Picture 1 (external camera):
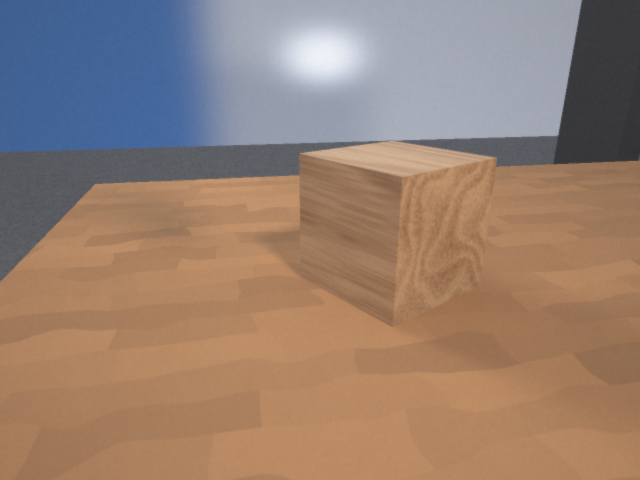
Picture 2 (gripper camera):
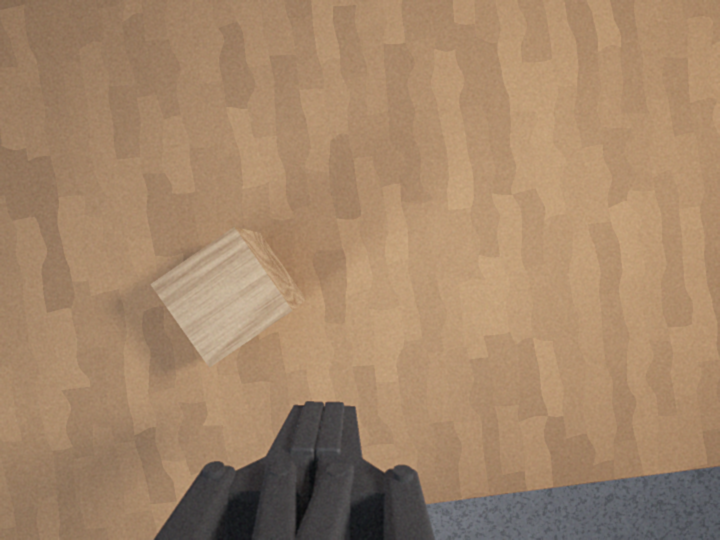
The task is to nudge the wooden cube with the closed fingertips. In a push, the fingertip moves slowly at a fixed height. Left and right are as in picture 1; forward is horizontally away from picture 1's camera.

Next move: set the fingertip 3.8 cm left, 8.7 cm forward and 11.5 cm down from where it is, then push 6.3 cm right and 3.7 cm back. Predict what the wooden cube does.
It slides, and turns counterclockwise by about 40° (seen from above).
